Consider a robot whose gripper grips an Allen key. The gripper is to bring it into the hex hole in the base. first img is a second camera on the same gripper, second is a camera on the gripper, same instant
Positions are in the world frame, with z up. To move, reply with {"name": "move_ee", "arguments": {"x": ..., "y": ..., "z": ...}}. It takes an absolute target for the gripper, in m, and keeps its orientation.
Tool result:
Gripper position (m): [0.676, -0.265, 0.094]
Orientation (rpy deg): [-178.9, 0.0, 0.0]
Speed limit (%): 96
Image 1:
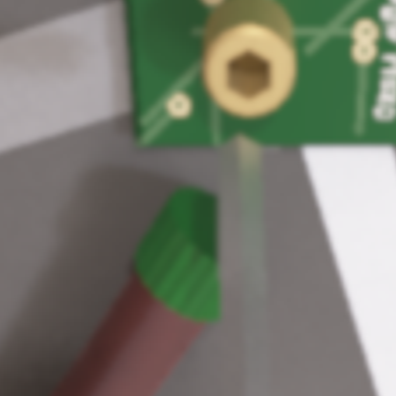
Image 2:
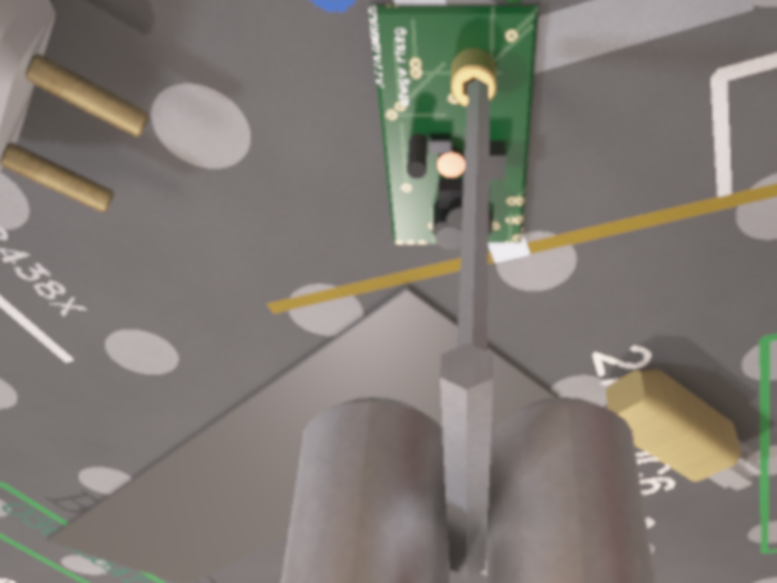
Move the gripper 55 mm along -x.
{"name": "move_ee", "arguments": {"x": 0.621, "y": -0.265, "z": 0.094}}
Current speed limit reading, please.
96%
